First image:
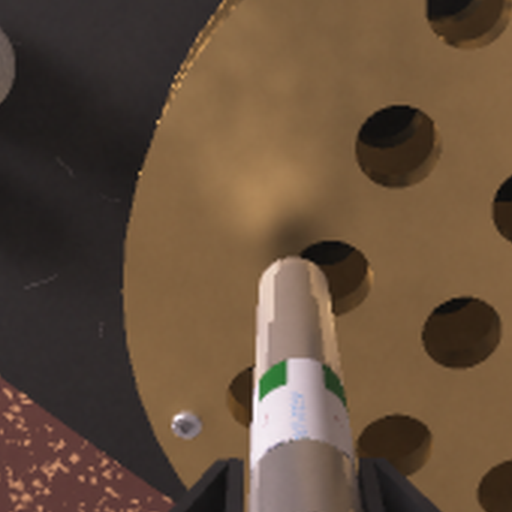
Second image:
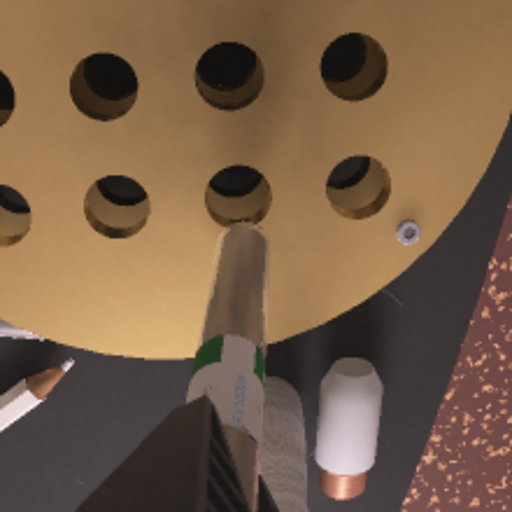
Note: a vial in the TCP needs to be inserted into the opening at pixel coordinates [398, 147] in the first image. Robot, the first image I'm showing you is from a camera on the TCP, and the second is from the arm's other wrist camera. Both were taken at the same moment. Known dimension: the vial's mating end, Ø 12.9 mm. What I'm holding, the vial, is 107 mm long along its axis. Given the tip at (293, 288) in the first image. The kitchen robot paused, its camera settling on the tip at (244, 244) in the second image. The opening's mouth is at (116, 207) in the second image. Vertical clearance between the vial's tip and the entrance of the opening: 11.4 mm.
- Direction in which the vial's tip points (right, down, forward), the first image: [0.01, -0.14, 0.99]
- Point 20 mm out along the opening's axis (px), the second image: (109, 234)
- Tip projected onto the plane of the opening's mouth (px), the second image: (241, 228)
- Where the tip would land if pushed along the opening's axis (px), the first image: (292, 265)

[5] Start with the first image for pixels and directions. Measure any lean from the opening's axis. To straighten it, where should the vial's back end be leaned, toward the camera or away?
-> It should be leaned away from the camera.

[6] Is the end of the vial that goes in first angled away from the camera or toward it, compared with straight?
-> away

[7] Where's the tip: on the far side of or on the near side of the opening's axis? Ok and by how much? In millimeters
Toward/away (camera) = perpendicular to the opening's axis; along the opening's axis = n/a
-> 19.8 mm to the far side

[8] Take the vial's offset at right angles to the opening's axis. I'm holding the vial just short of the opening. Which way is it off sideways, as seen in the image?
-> Left.

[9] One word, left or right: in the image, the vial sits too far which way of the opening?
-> left

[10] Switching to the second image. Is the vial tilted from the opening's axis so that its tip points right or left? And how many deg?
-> 6 deg right

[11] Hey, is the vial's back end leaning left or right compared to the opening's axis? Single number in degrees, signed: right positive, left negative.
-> -6
